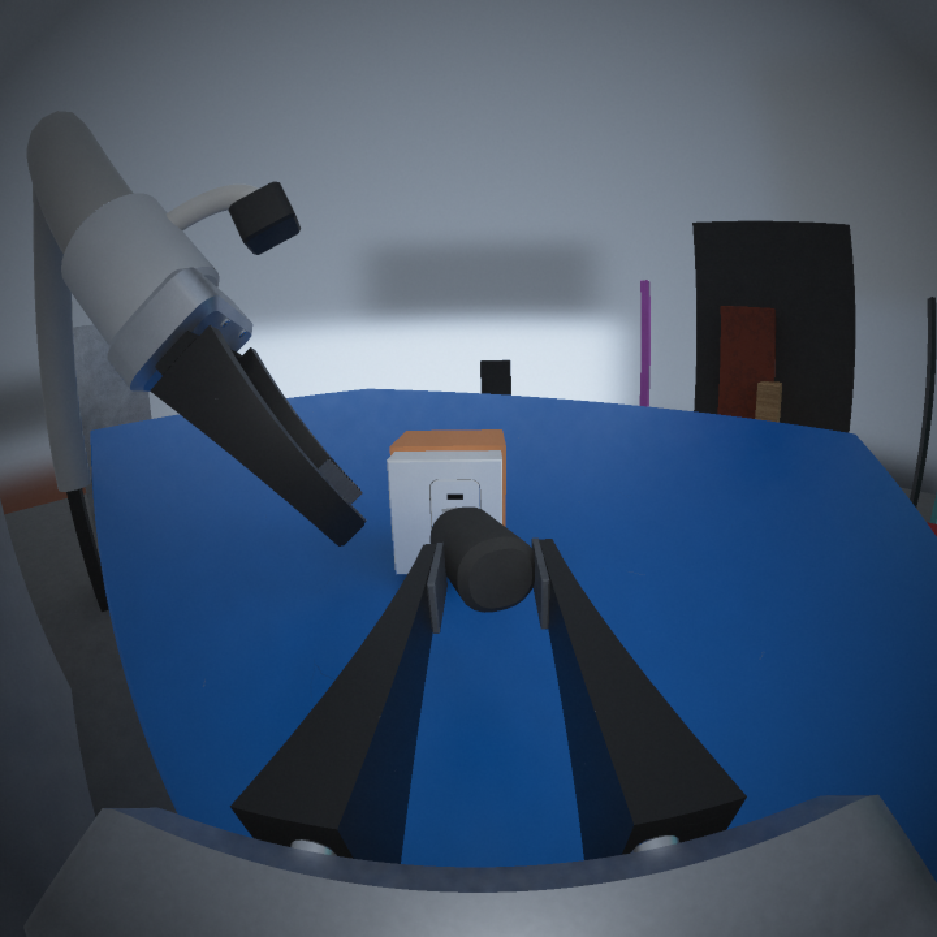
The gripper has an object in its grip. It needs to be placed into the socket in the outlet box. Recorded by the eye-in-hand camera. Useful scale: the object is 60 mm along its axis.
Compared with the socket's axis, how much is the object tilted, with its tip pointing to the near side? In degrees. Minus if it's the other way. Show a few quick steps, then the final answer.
Tip at (450, 524)
50 mm back along its center line: (490, 567)
If it were straight, that would be at (438, 582)
The difference has a component of 20.4 px to the near side
At about 2.78 px/mm, that's 20.4 / 2.78 = 7.3 mm
Its back end leans asin(7.3 / 50) = 8° that way, so its tip points to the far side
So: -8
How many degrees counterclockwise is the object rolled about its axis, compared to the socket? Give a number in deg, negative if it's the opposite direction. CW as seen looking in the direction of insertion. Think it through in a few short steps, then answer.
Across its tip, its midline runs from (443, 525) to (457, 523)
Matched to the socket, that would run from (443, 524) to (457, 523)
So it's rolled about 2° counterclockwise
So: 2
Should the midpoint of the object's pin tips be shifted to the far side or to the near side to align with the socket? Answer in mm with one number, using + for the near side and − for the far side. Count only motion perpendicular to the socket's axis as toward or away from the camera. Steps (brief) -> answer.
Tip at (450, 524), socket at (455, 509)
Gap along the axis ≈ 26.5 mm
Pushed straight in, it lands at (454, 503)
Its miss has a component of 5.8 px to the near side
Scale that way ≈ 1.98 px/mm
Offset = 5.8 / 1.98 = 2.9 mm
So: -2.9
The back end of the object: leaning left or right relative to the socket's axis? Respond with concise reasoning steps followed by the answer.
Tip at (450, 524)
50 mm back along its center line: (490, 567)
If it were straight, that would be at (438, 582)
The difference has a component of 47.8 px right
At about 3.18 px/mm, that's 47.8 / 3.18 = 15.0 mm
Its back end leans asin(15.0 / 50) = 17° that way, so its tip points left
So: Right
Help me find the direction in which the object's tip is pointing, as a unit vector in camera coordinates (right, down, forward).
[-0.29, -0.16, 0.94]
